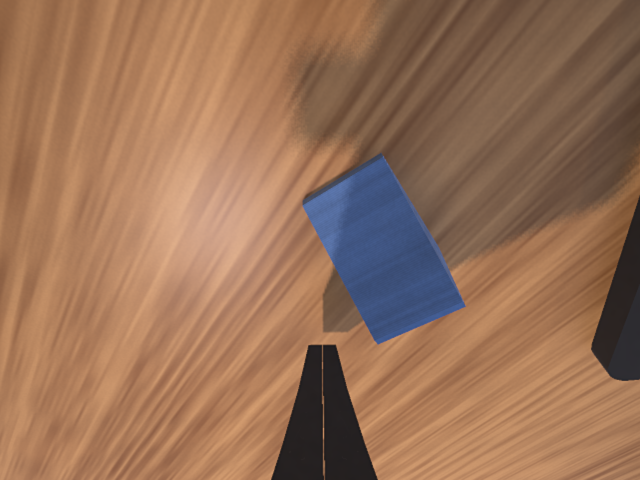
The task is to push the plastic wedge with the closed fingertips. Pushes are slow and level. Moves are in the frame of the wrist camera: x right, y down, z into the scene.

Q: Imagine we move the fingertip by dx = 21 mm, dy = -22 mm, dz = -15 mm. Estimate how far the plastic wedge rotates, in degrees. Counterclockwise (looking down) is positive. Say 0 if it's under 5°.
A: 30

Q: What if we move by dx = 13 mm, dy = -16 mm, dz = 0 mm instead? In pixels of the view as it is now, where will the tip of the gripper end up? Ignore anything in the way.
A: [362, 310]

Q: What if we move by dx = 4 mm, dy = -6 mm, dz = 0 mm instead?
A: [335, 340]

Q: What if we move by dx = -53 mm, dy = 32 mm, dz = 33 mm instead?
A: [194, 409]

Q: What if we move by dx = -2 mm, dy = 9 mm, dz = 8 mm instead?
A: [316, 378]
